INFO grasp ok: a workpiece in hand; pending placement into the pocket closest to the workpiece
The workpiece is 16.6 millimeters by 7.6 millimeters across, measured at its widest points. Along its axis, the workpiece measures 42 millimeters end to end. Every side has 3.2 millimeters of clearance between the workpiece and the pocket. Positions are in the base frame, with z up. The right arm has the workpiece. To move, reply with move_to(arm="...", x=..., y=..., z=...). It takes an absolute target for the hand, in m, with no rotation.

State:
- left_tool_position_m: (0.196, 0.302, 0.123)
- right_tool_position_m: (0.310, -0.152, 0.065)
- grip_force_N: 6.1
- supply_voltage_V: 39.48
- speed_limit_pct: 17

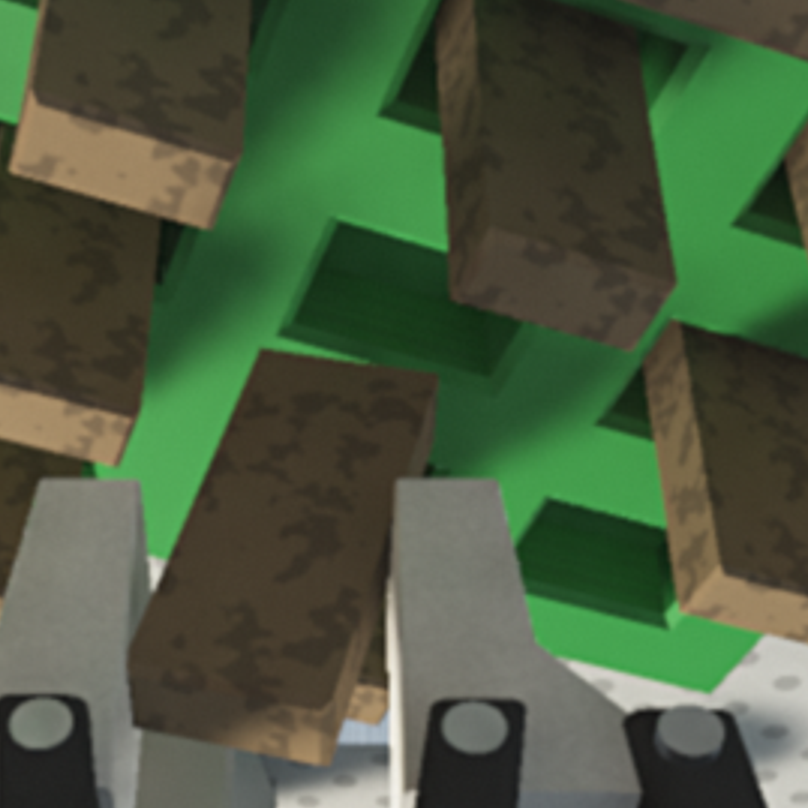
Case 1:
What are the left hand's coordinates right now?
(0.196, 0.302, 0.123)
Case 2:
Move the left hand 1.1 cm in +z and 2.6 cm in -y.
move_to(arm="left", x=0.196, y=0.276, z=0.134)
